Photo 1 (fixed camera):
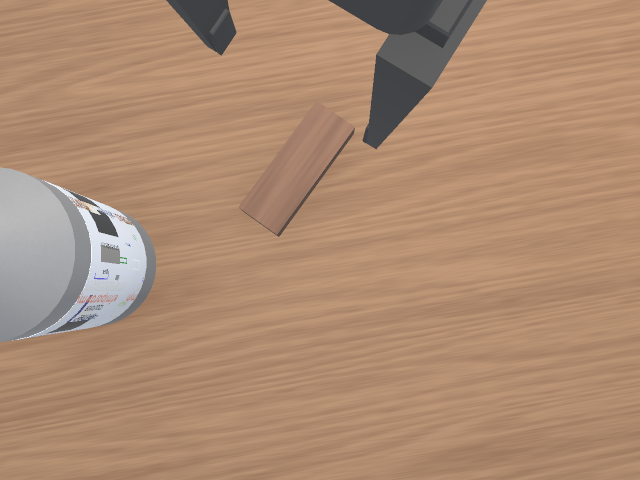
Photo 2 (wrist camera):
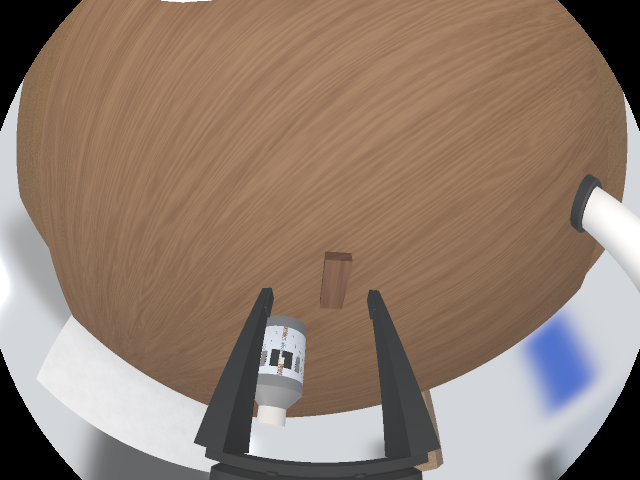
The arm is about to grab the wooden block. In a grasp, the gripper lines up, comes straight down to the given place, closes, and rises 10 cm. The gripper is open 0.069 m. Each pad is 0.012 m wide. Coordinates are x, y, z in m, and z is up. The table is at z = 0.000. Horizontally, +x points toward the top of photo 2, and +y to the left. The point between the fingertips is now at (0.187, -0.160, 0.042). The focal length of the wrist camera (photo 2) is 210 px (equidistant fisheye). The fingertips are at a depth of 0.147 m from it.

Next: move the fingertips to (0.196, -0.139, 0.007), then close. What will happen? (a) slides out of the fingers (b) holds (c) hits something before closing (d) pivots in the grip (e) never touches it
c
